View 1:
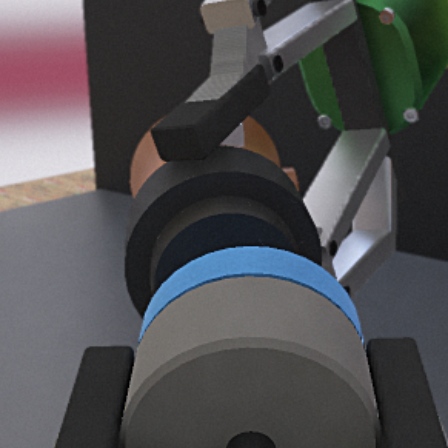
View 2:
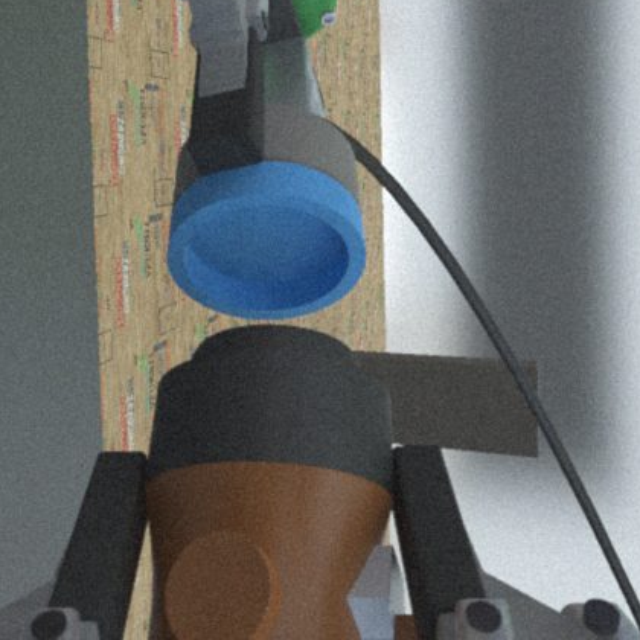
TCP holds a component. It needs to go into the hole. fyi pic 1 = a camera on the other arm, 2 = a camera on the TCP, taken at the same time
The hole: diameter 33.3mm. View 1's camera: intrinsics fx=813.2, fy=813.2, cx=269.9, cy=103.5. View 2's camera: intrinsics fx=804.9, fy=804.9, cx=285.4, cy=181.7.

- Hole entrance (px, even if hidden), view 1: (251, 342)
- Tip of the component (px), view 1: (228, 281)
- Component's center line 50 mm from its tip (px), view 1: (210, 194)
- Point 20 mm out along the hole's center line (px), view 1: (251, 281)
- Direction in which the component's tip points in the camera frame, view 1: [0.15, 0.25, -0.96]
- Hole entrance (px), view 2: (266, 262)
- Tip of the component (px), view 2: (275, 359)
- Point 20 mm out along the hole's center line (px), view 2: (266, 347)
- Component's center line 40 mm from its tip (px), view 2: (263, 596)
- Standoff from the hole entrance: 20 mm
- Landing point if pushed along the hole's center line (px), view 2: (274, 276)
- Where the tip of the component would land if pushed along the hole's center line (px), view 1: (225, 341)

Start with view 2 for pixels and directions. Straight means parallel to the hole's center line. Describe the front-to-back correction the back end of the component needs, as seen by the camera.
Leaning toward the camera

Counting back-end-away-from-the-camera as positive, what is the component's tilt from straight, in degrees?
9 degrees

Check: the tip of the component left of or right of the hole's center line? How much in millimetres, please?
Right, 2 mm

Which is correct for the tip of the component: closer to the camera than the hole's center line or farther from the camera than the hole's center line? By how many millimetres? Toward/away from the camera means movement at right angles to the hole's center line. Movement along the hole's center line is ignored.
Farther, 4 mm

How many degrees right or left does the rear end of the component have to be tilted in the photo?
3° right.
